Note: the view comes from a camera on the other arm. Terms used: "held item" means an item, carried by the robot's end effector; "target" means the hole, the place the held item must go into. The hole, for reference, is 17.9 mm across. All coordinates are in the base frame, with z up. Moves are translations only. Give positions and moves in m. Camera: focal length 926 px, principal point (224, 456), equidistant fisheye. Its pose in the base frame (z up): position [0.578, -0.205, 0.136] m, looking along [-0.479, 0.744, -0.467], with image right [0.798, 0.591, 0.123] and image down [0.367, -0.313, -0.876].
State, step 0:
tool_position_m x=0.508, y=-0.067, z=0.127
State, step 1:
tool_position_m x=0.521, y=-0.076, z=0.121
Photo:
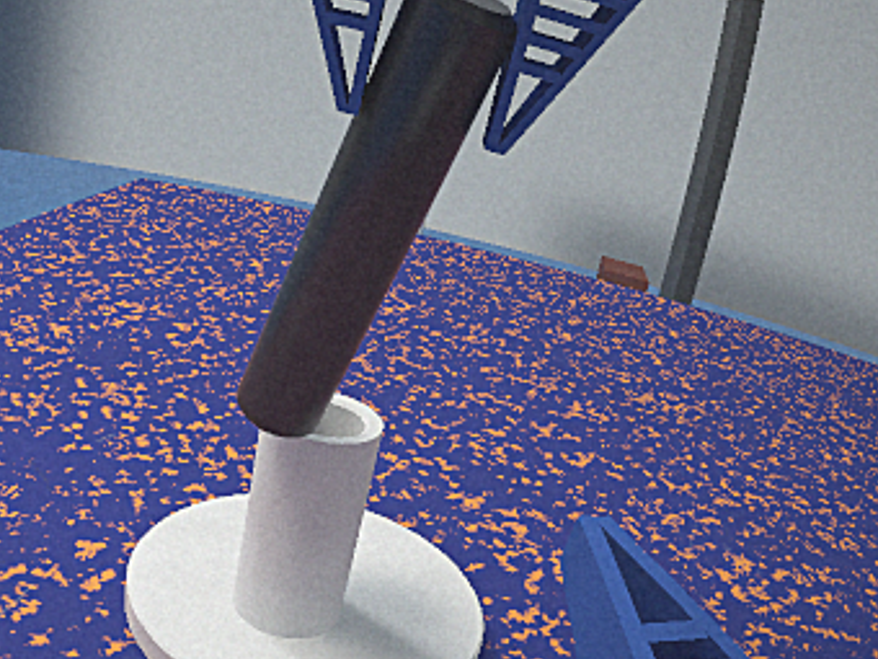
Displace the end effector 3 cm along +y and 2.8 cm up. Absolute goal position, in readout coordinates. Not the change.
x=0.521, y=-0.046, z=0.149

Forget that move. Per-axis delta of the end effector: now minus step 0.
x=0.013, y=-0.009, z=-0.006
